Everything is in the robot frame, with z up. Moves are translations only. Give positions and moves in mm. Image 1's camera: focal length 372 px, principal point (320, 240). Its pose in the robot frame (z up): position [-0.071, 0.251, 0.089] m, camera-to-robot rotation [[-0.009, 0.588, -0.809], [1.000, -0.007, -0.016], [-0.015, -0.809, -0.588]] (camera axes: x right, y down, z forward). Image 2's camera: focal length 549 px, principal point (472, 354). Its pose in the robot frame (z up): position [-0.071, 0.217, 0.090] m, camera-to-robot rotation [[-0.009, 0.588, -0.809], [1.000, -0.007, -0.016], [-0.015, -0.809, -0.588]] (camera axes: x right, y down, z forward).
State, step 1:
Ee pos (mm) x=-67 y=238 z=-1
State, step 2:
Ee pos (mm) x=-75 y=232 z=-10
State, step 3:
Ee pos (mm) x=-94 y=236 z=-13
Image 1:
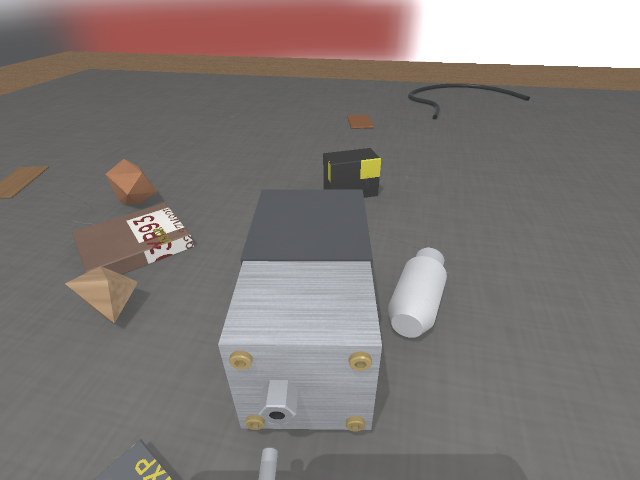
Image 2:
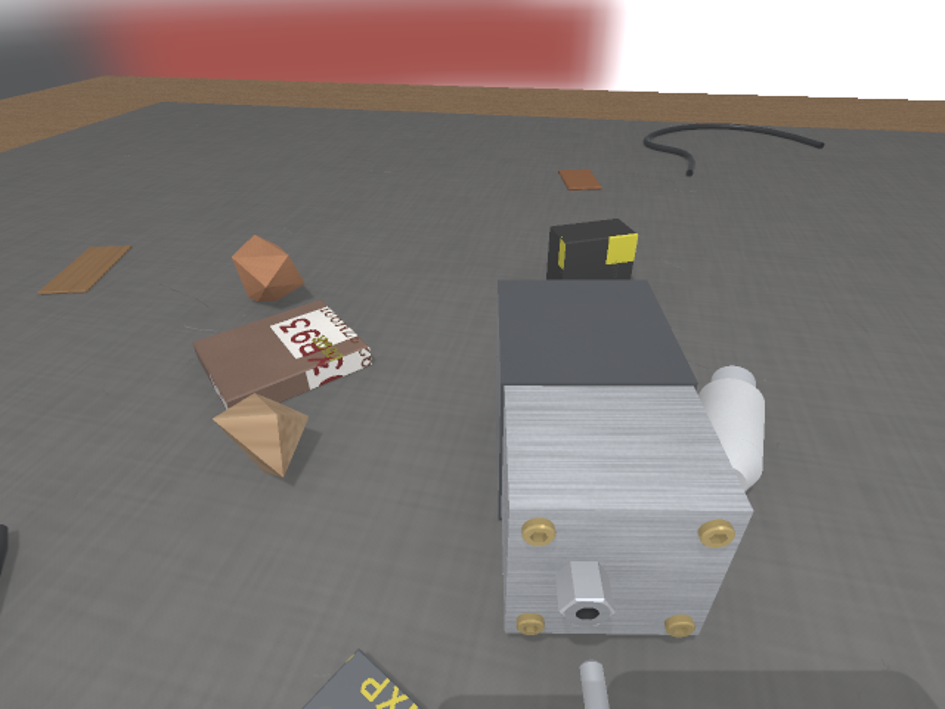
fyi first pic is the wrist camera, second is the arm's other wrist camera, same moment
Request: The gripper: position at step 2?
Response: x=-75 y=232 z=-10
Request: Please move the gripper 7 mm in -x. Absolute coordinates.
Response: x=-101 y=236 z=-13
